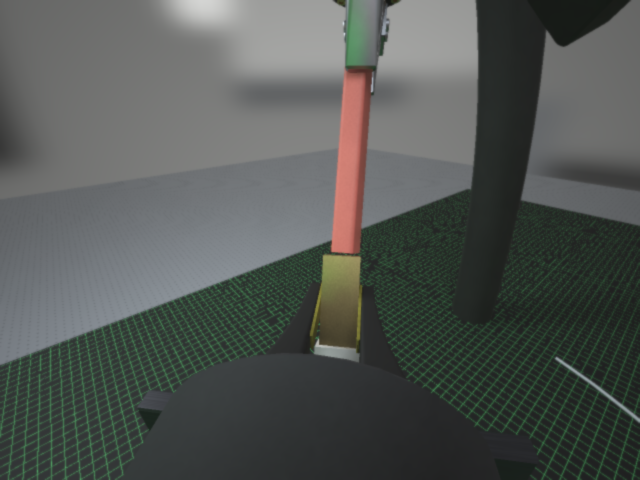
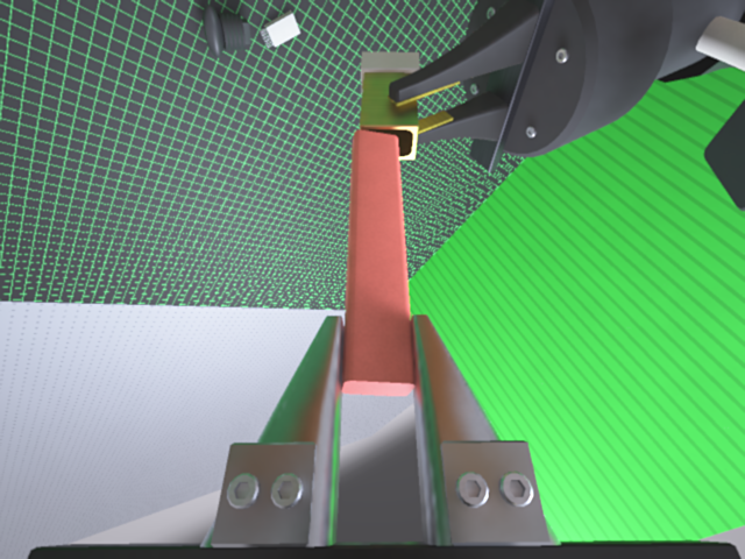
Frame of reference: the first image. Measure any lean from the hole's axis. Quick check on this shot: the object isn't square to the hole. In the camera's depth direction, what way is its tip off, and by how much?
Away from the camera, 2°
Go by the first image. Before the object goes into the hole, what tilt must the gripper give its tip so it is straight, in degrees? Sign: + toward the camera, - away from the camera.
+2°
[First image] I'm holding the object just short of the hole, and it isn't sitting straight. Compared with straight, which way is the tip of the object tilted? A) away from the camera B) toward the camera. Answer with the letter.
A
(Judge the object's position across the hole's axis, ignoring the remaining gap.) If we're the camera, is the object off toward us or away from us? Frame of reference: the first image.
away from us
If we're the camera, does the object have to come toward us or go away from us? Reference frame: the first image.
toward us
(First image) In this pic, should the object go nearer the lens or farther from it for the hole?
Nearer
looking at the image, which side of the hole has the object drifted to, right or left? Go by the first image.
right
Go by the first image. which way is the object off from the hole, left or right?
right
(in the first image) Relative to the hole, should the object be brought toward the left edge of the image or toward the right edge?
It should be brought toward the left edge.
